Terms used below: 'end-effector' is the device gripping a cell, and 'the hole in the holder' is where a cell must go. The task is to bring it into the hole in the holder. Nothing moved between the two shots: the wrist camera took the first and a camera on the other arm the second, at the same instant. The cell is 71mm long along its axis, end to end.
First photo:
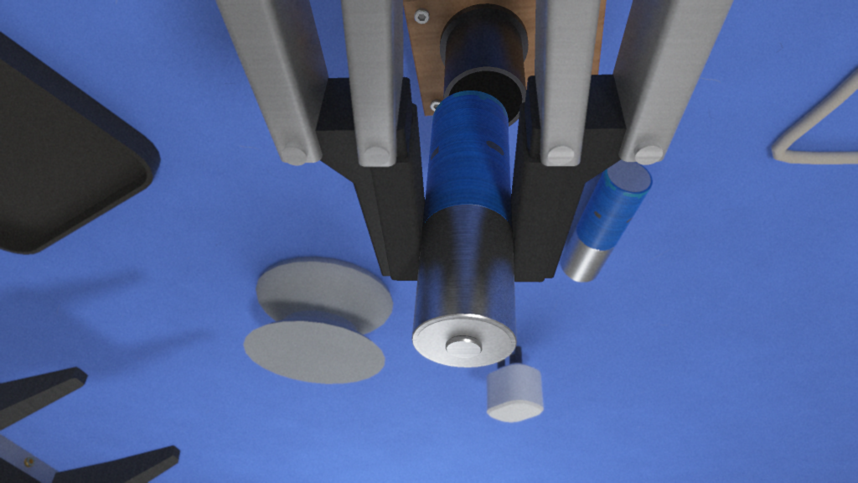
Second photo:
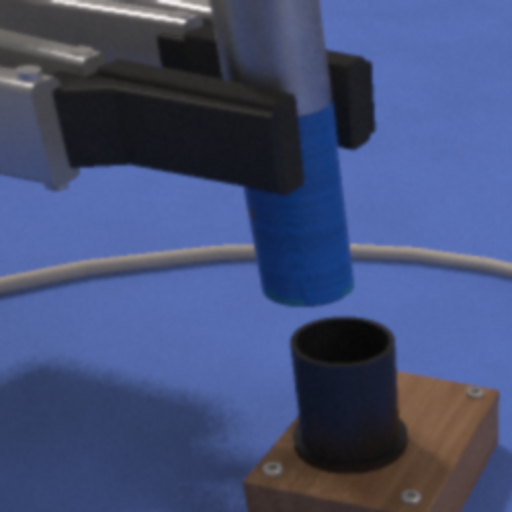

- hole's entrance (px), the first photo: (484, 102)
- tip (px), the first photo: (470, 121)
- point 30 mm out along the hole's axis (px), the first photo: (486, 174)
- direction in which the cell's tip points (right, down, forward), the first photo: [0.06, -0.77, 0.63]
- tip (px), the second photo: (308, 287)
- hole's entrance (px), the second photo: (342, 340)
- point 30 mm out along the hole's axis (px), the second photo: (332, 221)
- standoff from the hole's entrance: 15 mm
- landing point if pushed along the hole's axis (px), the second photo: (314, 343)
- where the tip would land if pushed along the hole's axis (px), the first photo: (470, 88)
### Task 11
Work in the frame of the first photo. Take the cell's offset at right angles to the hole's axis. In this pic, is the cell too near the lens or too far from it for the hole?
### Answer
Too near
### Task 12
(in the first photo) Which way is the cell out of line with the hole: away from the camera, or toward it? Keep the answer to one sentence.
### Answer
It is out of line toward the camera.
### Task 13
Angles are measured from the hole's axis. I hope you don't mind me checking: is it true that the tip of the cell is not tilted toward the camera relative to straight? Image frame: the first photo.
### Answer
Yes
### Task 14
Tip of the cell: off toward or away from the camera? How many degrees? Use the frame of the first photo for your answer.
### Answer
Away, 2°
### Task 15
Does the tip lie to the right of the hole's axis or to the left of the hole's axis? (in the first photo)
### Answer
left
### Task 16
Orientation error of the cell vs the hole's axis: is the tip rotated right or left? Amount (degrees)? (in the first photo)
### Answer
right, 1°
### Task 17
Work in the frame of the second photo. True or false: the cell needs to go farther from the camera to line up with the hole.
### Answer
True
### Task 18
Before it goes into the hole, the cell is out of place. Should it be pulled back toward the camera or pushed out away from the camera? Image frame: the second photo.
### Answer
Pushed out
